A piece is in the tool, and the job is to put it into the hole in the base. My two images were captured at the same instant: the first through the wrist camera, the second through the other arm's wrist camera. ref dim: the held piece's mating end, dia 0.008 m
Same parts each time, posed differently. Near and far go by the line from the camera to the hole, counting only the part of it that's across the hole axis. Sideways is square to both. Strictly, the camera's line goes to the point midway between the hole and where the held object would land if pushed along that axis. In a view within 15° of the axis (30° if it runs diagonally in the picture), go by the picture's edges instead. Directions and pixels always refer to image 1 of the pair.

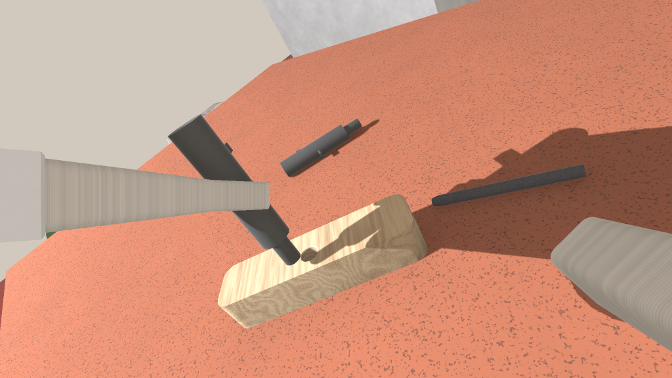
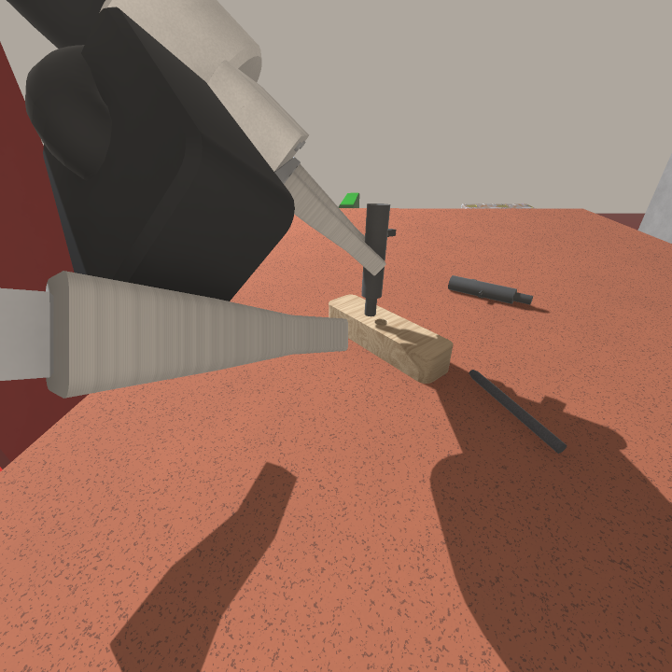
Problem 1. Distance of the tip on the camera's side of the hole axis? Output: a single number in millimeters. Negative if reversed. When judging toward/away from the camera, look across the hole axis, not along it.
4.1
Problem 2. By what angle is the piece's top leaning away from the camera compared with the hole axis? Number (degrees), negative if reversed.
6
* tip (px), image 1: [293, 259]
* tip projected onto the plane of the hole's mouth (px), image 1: [300, 267]
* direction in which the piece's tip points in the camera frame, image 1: [0.49, 0.75, 0.43]
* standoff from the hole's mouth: 6.4 mm

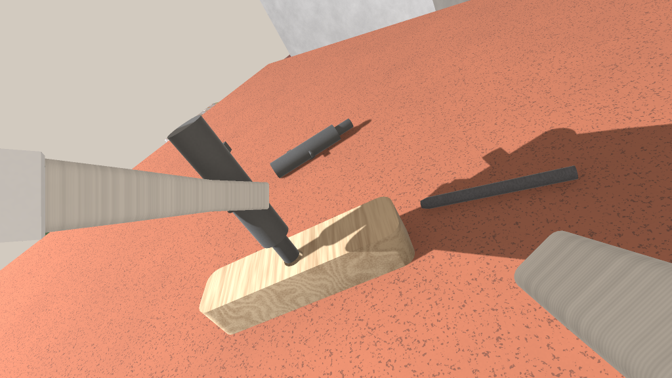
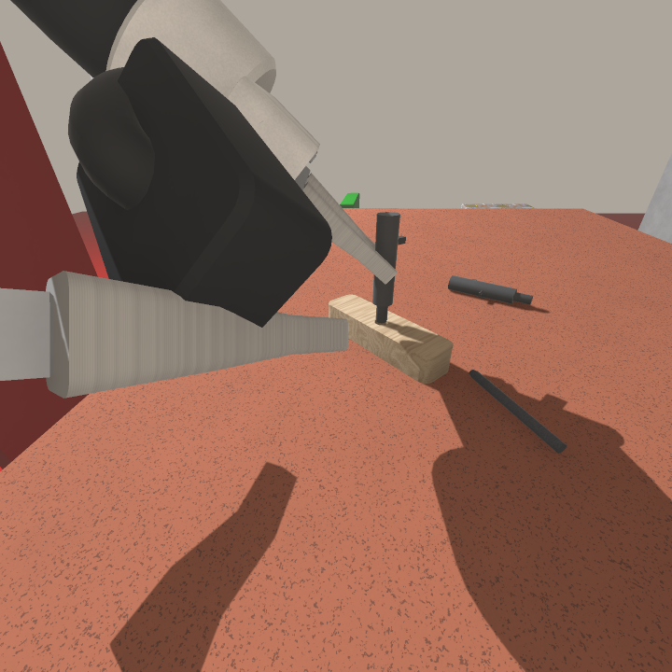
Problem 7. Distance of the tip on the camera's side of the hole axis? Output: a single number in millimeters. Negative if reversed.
0.2
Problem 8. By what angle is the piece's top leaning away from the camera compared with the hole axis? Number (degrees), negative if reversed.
3
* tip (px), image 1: [292, 256]
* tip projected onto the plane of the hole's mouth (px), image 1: [293, 258]
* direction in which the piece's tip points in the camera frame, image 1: [0.47, 0.73, 0.49]
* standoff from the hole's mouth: 1.0 mm

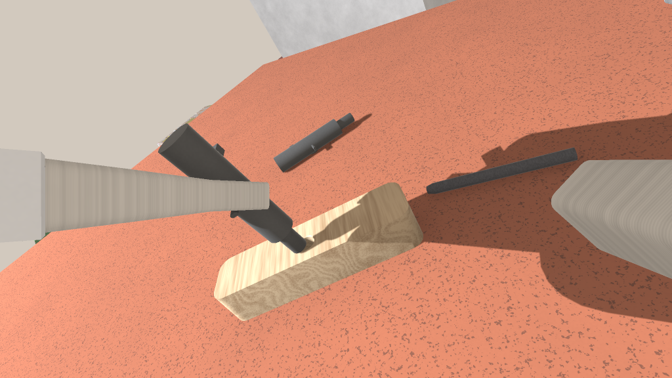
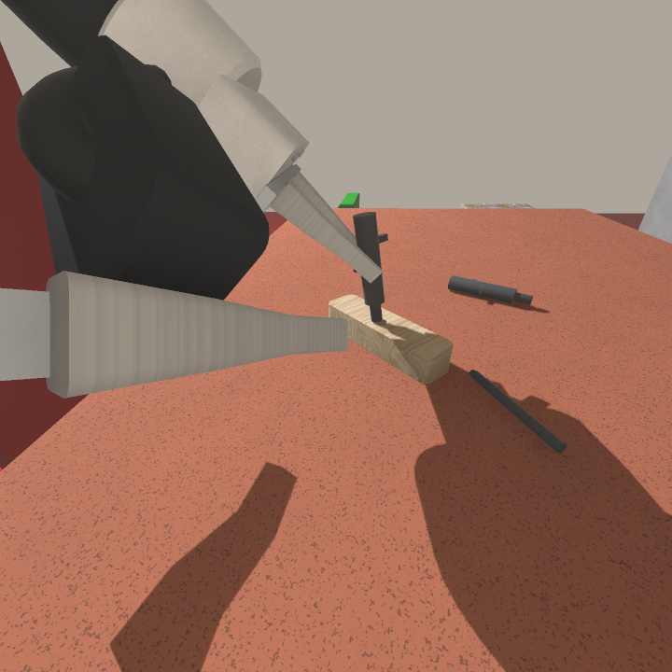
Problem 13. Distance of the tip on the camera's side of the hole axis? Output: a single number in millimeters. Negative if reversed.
1.4
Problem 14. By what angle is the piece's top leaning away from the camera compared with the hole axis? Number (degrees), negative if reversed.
-1
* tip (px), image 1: [299, 246]
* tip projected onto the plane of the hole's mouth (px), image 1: [301, 248]
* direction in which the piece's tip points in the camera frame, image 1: [0.55, 0.61, 0.57]
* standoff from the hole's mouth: 1.6 mm

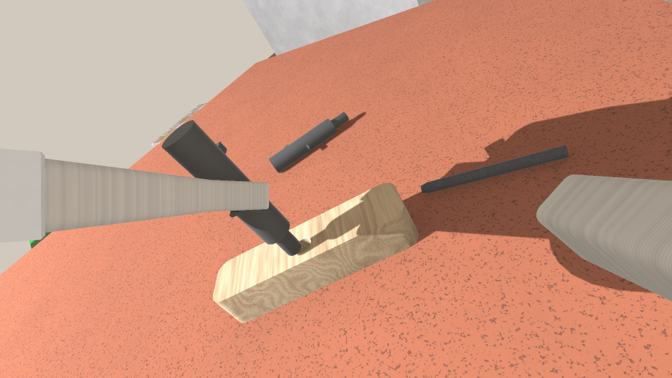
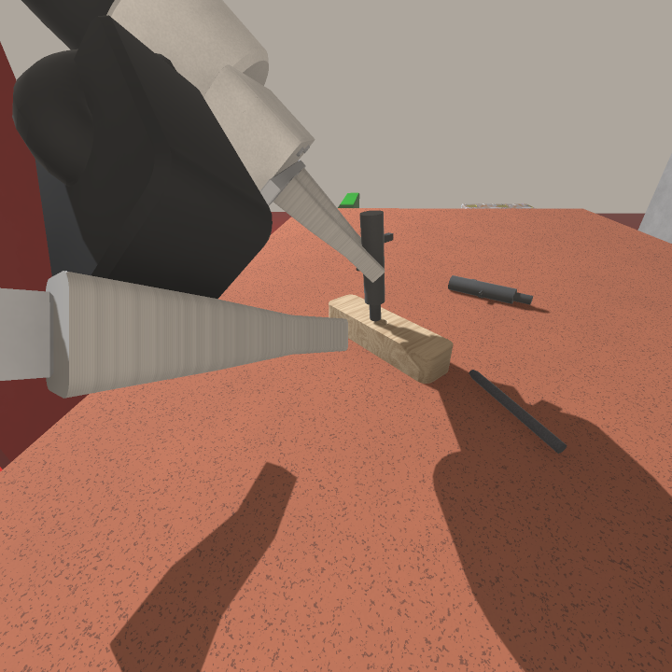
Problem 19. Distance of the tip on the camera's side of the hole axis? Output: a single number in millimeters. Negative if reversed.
1.6
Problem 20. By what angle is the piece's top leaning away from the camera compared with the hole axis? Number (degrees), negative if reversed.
-2
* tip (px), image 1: [294, 248]
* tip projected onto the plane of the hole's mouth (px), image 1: [297, 252]
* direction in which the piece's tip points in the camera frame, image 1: [0.49, 0.64, 0.58]
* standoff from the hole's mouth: 2.4 mm
